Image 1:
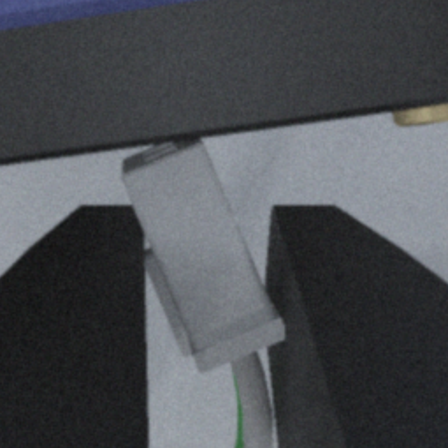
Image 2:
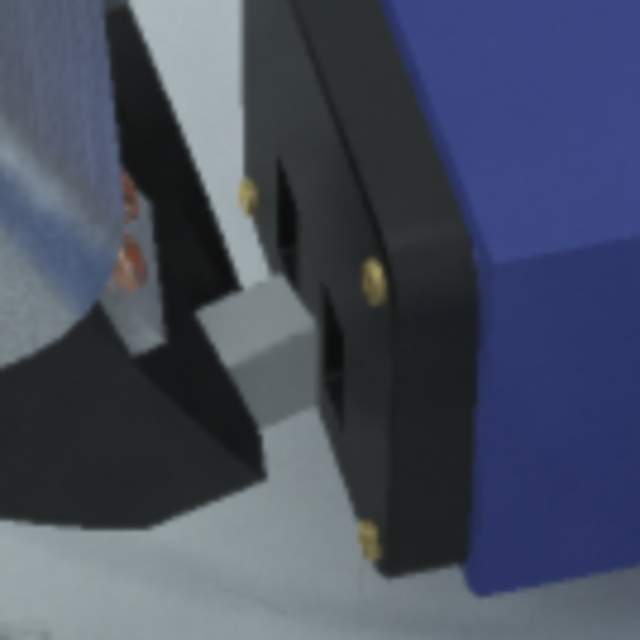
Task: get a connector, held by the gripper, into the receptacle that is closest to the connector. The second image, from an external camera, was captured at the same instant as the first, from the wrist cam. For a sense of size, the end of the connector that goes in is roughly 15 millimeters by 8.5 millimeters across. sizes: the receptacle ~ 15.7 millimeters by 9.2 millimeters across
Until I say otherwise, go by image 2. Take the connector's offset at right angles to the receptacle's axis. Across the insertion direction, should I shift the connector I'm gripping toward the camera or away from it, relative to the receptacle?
I should shift it toward the camera.
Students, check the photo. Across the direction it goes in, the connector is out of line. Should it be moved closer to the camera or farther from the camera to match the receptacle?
Closer
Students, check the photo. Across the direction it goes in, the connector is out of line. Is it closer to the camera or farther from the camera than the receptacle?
Farther
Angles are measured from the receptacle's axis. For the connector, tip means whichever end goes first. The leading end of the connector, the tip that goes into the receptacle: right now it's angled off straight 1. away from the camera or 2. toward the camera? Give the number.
1
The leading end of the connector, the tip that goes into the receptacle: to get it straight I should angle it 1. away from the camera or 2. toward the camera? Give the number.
2
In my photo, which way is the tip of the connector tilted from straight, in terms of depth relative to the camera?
Away from the camera
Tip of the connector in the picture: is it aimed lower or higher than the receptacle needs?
higher
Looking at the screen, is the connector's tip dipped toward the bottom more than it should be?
No
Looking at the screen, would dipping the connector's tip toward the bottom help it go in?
Yes
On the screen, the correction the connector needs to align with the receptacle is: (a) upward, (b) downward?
(b) downward
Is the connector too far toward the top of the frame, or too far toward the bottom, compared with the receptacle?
Too far toward the top
